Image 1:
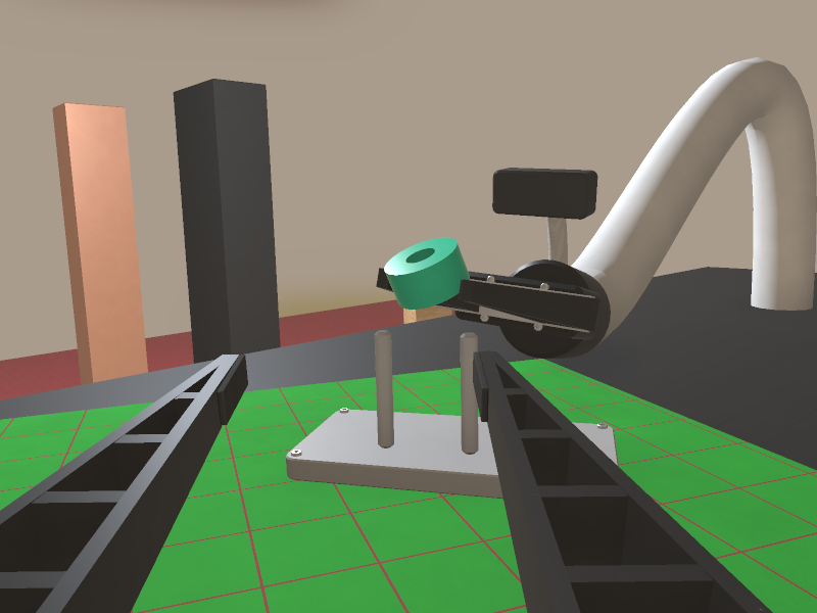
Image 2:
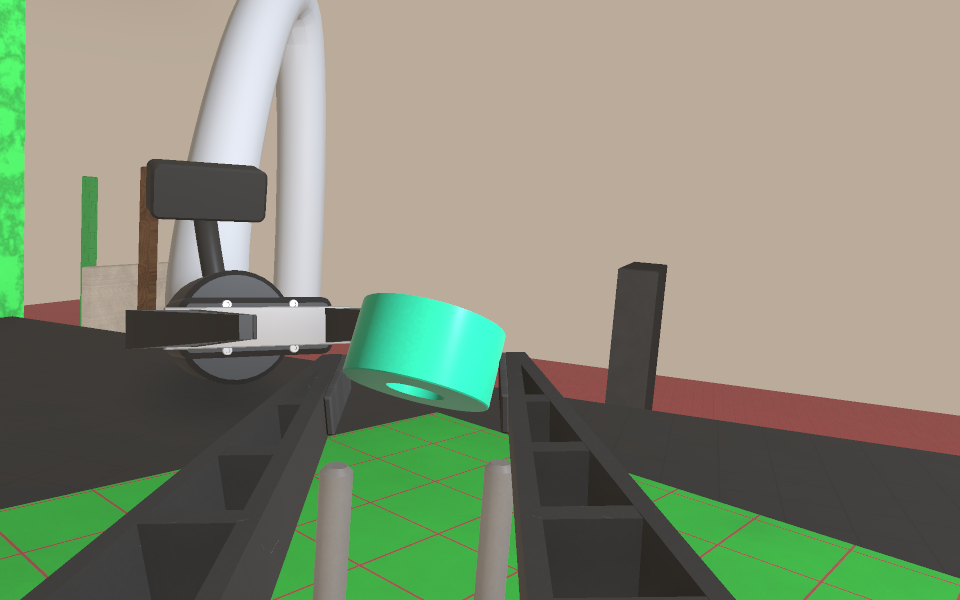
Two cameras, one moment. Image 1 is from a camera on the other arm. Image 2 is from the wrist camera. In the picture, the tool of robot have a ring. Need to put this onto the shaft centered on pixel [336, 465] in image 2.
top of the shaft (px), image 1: (468, 333)
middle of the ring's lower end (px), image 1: (434, 289)
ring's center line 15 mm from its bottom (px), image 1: (422, 260)
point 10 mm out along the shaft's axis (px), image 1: (468, 311)
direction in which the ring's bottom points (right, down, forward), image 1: [0.36, 0.85, 0.39]
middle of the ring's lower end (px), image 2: (415, 391)
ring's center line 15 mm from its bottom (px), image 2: (431, 329)
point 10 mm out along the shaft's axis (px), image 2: (339, 423)
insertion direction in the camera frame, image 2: [-0.08, 0.99, 0.12]
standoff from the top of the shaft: 18.7 mm
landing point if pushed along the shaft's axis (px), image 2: (409, 470)
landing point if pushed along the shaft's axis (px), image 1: (434, 330)
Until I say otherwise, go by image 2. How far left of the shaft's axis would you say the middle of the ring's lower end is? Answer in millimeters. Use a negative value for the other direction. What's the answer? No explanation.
-16.8
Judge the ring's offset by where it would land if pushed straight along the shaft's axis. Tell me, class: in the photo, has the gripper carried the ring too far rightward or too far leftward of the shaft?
It has carried it too far rightward.
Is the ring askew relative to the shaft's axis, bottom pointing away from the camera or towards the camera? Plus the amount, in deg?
towards, 22 degrees
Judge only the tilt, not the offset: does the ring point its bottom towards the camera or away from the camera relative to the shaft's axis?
towards
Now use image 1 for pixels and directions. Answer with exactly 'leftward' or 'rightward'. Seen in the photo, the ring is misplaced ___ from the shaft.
leftward
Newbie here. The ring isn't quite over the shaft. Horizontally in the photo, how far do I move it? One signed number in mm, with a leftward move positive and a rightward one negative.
-15.2 mm
